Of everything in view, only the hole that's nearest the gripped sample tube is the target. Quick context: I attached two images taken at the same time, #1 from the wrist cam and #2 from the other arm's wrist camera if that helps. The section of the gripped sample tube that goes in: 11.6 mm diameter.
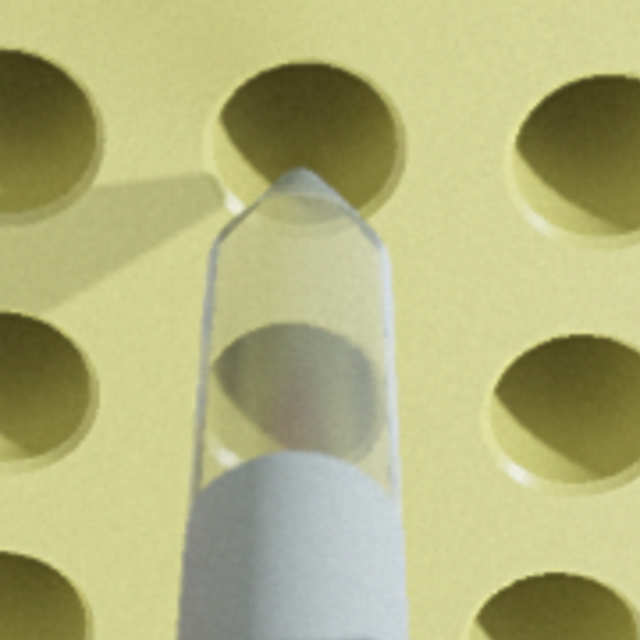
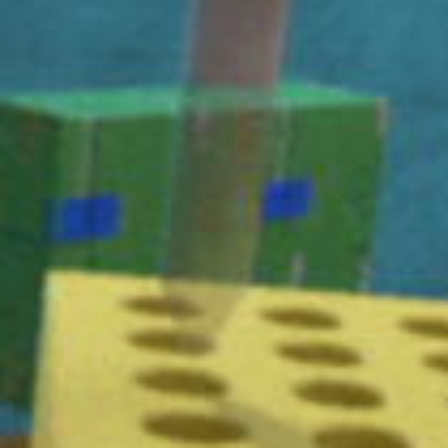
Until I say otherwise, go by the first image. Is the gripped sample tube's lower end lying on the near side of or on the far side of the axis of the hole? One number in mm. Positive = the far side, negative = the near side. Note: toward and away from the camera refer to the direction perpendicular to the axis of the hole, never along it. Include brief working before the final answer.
The first image: tip at (299, 187), hole at (305, 149)
The second image: tip at (192, 356), hole at (181, 381)
Let g be the gap along the axis, d the offset away from the first image's camera, and s the offset to the right in the first image
s ≈ -0.4 mm
In the first image it looks 2.5 mm out along the axis: 0.48 g + 0.88 d = 2.5
In the second image it looks 3.3 mm out along the axis: 0.97 g + 0.04 d + 0.26 s = 3.3
Solving: g = 3.5 mm, d = 0.9 mm
So: 0.9

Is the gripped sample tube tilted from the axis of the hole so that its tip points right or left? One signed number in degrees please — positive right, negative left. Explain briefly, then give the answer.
Tip at (299, 187)
30 mm back along its center line: (294, 471)
If it were straight, that would be at (302, 458)
The difference has a component of 8.3 px left
At about 18.09 px/mm, that's 8.3 / 18.09 = 0.5 mm
Its tail end leans asin(0.5 / 30) = 1° that way, so its tip points right
So: 1

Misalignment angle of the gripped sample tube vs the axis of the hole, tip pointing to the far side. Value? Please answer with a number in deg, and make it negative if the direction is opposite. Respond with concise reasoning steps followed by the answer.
If it were straight, the gripped sample tube would be seen about 30° from end-on
It's seen about 31° from end-on
Its tail end leans 31 - 30 = 1° to the far side, so its tip points to the near side
So: -1
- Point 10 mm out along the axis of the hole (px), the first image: (306, 225)
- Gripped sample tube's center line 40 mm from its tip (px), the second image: (233, 49)
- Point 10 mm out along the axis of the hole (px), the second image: (189, 305)
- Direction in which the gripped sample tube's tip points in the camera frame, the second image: [-0.12, 0.98, 0.18]
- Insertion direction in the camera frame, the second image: [-0.09, 0.98, 0.17]
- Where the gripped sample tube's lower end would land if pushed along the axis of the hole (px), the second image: (190, 382)
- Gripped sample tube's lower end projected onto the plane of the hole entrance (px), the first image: (299, 162)
